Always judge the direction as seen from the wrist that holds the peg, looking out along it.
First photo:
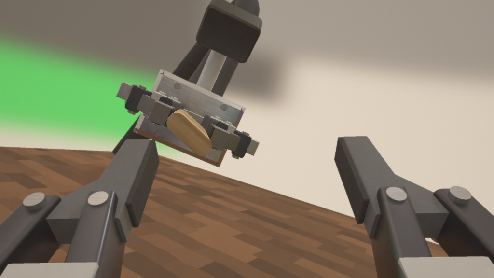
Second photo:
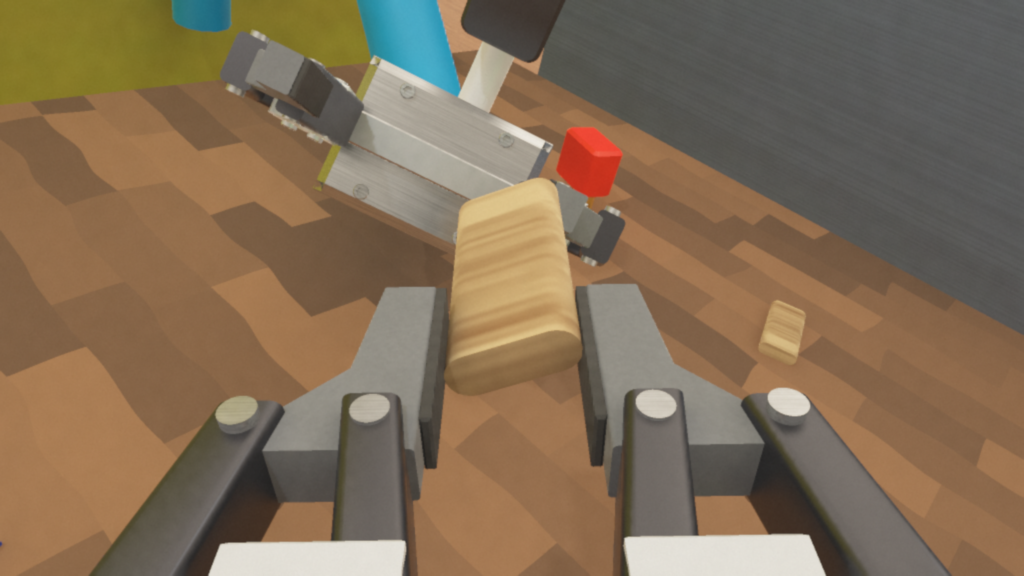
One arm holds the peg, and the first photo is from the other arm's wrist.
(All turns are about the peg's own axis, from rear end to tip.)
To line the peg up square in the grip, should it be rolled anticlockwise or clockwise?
clockwise

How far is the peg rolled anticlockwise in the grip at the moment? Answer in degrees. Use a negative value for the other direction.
+20
